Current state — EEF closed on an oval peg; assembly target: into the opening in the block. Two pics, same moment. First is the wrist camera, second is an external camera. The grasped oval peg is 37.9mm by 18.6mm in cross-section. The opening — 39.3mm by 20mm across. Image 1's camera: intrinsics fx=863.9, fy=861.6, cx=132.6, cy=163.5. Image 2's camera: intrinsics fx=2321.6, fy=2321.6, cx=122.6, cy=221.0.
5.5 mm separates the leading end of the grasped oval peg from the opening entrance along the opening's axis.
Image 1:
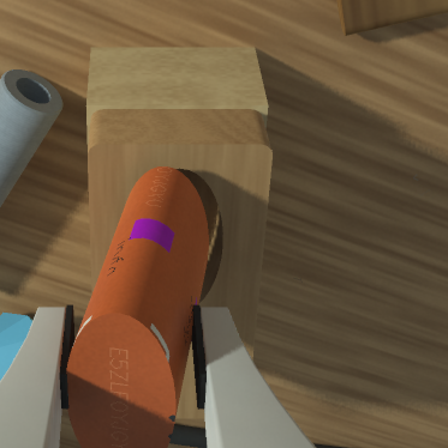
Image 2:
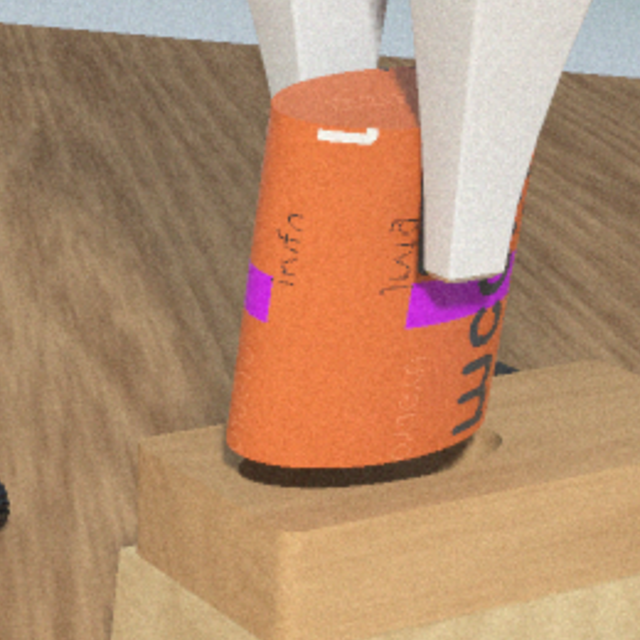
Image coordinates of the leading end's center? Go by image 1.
(164, 243)
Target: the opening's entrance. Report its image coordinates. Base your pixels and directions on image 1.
(176, 245)
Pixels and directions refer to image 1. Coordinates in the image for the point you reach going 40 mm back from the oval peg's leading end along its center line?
(126, 380)
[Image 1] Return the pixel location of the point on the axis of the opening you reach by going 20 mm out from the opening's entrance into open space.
(181, 306)
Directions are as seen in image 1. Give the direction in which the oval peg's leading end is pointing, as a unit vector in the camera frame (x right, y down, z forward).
[0.19, -0.50, 0.84]
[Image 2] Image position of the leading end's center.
(358, 425)
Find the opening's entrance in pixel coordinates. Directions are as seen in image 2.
(372, 453)
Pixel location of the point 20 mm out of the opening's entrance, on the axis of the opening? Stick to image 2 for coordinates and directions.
(378, 305)
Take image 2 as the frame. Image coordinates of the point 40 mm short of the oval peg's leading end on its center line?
(405, 134)
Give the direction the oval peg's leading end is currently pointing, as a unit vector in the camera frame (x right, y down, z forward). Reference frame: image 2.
[-0.10, 0.91, 0.40]
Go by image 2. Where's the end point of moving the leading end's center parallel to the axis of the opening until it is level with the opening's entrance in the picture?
(356, 466)
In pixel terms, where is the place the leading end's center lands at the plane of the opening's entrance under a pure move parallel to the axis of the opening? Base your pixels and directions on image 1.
(163, 228)
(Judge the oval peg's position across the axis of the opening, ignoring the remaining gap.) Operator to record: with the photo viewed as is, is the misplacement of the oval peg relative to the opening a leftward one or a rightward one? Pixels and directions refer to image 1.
Leftward
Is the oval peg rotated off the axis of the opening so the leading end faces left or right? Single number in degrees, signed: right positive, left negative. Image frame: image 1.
11
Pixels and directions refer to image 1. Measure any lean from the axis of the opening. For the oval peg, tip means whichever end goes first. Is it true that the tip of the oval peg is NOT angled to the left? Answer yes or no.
yes
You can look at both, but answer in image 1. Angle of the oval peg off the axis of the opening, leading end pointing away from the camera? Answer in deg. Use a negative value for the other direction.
1
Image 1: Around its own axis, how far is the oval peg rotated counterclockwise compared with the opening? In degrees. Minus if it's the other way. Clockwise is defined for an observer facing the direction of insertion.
0
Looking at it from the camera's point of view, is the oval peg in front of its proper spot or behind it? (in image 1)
front
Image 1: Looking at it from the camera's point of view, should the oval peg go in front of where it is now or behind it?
behind
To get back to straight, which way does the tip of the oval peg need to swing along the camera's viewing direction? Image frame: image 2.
Toward the camera
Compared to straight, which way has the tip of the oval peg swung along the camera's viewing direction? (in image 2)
Away from the camera
